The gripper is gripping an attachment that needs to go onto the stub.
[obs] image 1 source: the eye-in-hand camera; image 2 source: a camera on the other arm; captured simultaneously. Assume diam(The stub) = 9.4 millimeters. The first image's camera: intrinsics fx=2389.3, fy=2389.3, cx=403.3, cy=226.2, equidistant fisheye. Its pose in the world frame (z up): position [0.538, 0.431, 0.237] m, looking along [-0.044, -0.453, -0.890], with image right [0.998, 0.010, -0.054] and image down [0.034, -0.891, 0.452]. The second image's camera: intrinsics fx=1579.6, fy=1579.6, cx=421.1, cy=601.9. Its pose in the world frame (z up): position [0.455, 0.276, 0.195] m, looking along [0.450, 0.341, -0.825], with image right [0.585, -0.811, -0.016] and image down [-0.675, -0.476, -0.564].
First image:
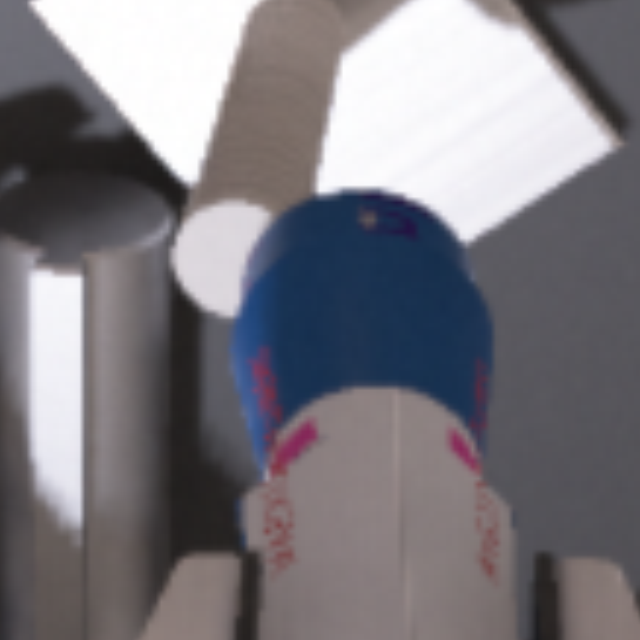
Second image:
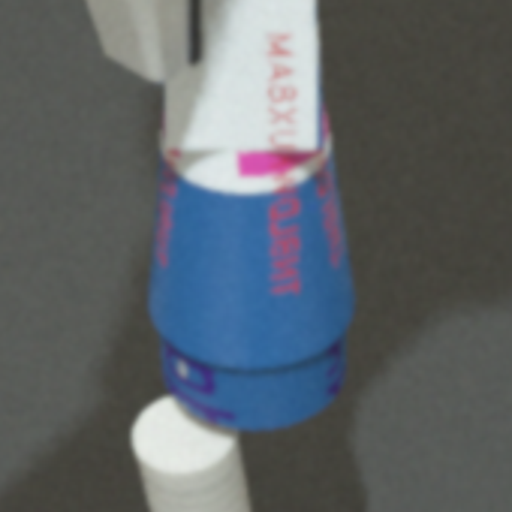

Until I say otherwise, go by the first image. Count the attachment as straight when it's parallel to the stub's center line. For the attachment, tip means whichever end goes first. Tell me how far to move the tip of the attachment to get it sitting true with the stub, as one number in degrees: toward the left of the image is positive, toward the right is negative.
-6°
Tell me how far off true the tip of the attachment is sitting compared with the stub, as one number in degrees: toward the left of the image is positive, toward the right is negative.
6°
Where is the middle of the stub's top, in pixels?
[237, 260]
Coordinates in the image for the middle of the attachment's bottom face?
[358, 290]
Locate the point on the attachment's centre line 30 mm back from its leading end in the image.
[376, 526]
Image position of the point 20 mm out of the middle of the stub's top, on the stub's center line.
[202, 402]
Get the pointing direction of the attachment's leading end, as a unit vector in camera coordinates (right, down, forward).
[-0.05, -0.46, 0.89]
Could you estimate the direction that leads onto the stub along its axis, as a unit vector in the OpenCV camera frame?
[0.05, -0.45, 0.89]
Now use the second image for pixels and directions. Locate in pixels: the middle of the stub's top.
[184, 432]
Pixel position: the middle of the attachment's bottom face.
[255, 368]
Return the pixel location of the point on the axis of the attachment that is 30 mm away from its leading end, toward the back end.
[243, 82]
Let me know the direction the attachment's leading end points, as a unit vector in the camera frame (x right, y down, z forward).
[-0.05, 0.63, 0.77]
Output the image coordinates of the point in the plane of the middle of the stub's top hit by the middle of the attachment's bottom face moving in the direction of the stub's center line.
[256, 379]
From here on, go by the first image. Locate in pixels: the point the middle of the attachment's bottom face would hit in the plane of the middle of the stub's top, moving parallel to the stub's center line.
[359, 280]
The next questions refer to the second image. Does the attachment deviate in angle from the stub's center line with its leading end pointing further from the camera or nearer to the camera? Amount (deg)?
Nearer, 4 deg
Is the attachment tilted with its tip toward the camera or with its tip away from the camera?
It's tilted 4° with its tip toward the camera.
